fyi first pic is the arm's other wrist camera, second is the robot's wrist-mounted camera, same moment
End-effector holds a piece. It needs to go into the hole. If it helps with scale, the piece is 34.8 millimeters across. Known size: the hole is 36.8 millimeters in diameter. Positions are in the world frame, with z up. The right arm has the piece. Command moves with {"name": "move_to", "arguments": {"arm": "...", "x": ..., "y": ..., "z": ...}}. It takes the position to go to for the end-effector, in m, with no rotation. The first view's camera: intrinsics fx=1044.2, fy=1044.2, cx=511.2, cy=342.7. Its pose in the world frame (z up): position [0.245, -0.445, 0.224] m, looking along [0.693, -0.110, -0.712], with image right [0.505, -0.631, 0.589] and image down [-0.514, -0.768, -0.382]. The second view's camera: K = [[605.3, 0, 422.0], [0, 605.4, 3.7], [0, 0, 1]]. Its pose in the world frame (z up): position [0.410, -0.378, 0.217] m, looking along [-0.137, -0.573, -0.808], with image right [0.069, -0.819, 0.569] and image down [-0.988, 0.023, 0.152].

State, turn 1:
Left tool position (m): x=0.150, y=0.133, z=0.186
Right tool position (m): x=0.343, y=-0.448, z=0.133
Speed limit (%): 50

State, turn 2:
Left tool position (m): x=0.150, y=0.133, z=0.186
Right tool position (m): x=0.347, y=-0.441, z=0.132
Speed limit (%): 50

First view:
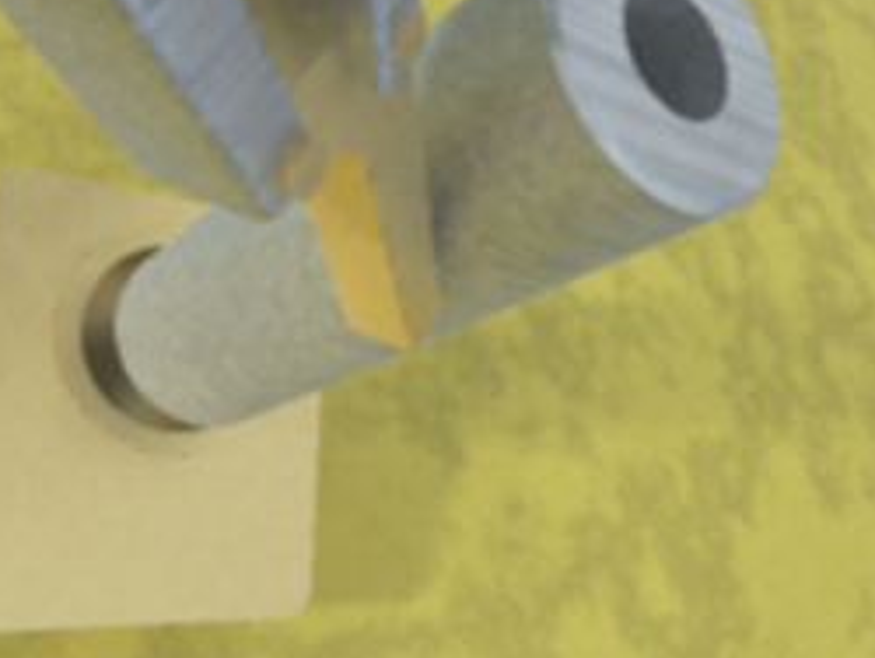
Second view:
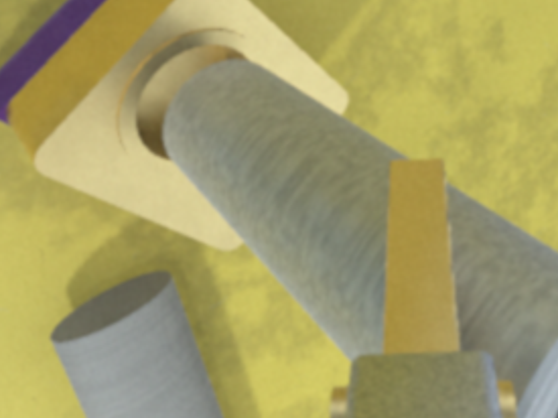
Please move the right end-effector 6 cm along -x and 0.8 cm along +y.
{"name": "move_to", "arguments": {"arm": "right", "x": 0.287, "y": -0.433, "z": 0.132}}
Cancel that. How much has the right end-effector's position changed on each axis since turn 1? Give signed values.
x=0.004, y=0.007, z=-0.001
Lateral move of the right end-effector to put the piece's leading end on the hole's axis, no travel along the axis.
{"name": "move_to", "arguments": {"arm": "right", "x": 0.346, "y": -0.440, "z": 0.132}}
